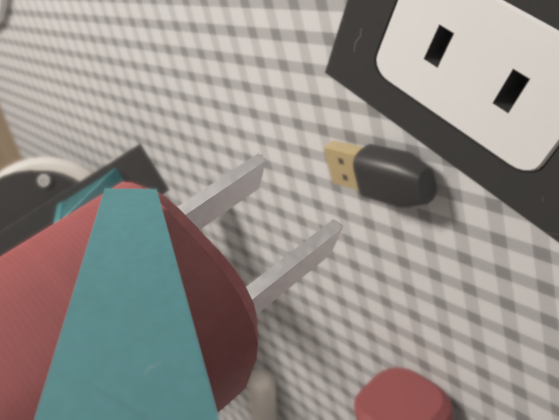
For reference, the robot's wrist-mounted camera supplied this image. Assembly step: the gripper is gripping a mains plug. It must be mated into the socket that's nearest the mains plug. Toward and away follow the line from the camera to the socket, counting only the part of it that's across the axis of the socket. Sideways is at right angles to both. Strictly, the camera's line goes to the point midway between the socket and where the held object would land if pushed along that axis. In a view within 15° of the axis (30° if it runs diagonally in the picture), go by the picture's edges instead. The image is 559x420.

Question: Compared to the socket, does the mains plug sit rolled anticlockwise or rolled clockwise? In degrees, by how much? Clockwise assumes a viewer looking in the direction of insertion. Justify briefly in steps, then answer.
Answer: Across its leading end, its midline runs from [256, 166] to [338, 239]
Matched to the socket, that would run from [256, 166] to [338, 239]
So it's rolled about 0°
Answer: 0°

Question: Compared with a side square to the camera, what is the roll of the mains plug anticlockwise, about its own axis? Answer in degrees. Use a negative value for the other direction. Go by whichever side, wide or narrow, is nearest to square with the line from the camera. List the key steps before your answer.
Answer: Across its leading end, its midline runs from [256, 166] to [338, 239]
Square to the camera, that would run from [261, 157] to [331, 247]
So it's rolled about 20° anticlockwise
Answer: 20

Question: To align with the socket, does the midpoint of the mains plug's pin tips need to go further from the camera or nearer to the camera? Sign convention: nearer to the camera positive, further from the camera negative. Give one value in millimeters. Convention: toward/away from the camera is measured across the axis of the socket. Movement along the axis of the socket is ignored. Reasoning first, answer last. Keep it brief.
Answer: Leading end at [295, 201], socket at [473, 68]
Gap along the axis ≈ 41.2 mm
Pushed straight in, it lands at [476, 68]
Its miss has a component of 2.4 px nearer to the camera
Scale that way ≈ 5.32 px/mm
Offset = 2.4 / 5.32 = 0.5 mm
Answer: -0.5

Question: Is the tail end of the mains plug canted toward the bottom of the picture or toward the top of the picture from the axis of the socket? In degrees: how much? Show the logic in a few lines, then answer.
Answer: Leading end at [295, 201]
30 mm back along its center line: [107, 339]
If it were straight, that would be at [107, 339]
The difference has a component of 0.1 px toward the bottom of the picture
At about 9.52 px/mm, that's 0.1 / 9.52 = 0.0 mm
Its tail end leans asin(0.0 / 30) = 0° that way
Answer: 0°

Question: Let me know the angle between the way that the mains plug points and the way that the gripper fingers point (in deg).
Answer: 52°

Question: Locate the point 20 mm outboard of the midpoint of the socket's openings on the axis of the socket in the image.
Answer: [394, 126]
